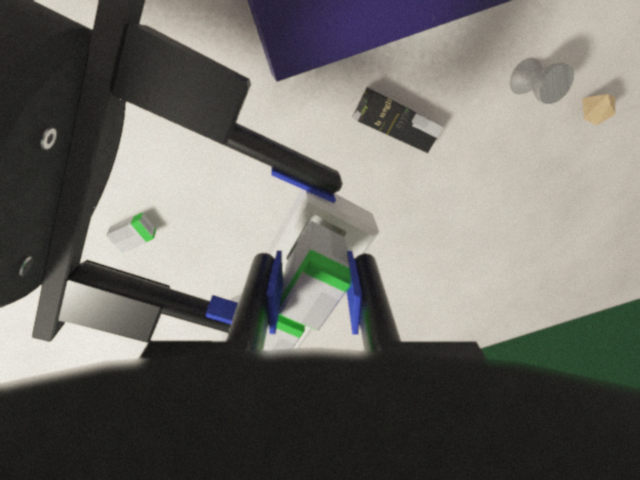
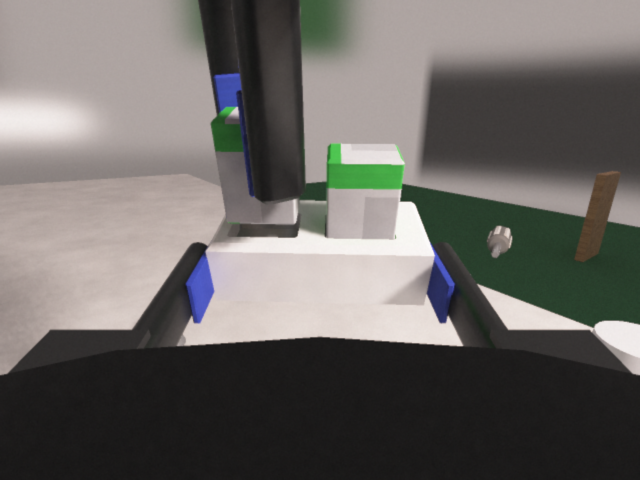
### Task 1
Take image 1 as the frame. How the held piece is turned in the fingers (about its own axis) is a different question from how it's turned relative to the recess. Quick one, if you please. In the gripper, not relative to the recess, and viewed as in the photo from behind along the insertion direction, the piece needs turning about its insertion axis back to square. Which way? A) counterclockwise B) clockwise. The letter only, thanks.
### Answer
A
